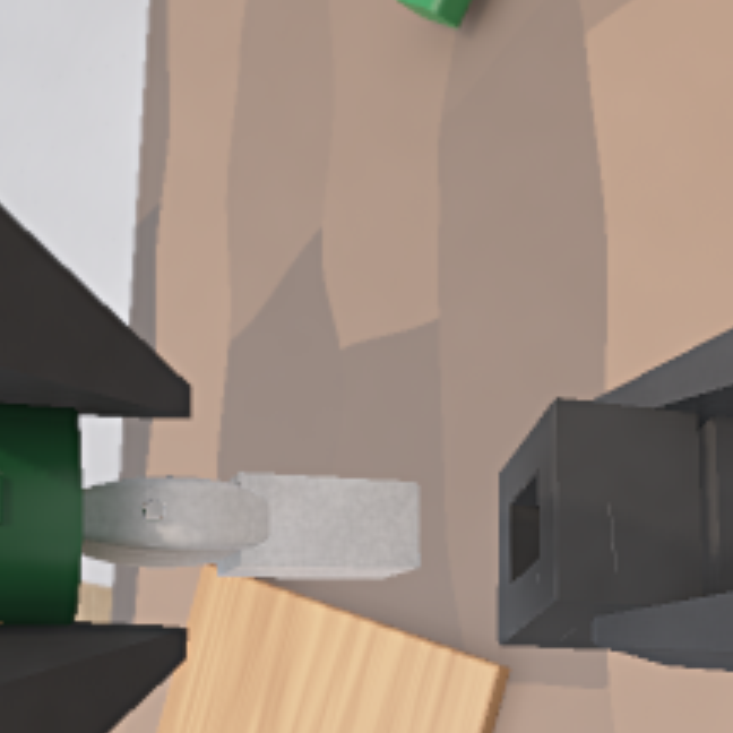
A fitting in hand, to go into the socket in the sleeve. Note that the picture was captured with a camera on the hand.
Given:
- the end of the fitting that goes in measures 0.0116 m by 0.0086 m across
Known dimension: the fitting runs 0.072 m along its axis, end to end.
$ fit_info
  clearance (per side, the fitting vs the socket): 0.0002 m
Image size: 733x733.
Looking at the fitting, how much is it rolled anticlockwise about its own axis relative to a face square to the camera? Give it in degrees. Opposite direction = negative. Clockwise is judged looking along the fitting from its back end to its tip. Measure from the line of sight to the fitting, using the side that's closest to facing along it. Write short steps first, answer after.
Across its tip, its midline runs from [400, 493] to [402, 572]
Square to the camera, that would run from [402, 492] to [400, 572]
So it's rolled about 8° anticlockwise
Answer: 8
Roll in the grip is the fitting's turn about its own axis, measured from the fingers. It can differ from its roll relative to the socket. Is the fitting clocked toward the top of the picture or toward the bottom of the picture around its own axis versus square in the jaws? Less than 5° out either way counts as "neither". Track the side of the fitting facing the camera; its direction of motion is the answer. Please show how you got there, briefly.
Across its tip, its midline runs from [400, 493] to [402, 572]
Square in the fingers, that would run from [402, 492] to [400, 572]
So it's rolled about 9° toward the top of the picture
Answer: up
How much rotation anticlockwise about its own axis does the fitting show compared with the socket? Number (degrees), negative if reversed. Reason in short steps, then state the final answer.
Across its tip, its midline runs from [400, 493] to [402, 572]
Matched to the socket, that would run from [398, 494] to [403, 571]
So it's rolled about 8° clockwise
Answer: -8
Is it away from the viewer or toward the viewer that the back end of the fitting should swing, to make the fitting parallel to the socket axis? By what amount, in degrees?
away, 10°
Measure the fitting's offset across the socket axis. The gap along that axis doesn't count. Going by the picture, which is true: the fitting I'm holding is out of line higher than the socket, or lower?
lower
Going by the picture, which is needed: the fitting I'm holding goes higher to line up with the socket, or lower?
higher
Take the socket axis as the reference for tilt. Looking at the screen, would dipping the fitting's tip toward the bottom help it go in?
Yes
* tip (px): [401, 532]
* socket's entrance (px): [523, 529]
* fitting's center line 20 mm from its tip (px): [197, 525]
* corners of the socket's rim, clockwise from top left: [538, 469], [538, 556], [509, 584], [509, 504]
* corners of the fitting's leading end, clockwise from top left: [384, 500], [418, 484], [420, 567], [385, 577]
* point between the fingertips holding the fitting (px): [121, 520]
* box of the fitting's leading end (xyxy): [384, 484, 420, 577]
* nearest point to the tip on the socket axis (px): [404, 520]
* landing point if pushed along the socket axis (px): [518, 541]
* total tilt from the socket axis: 10°
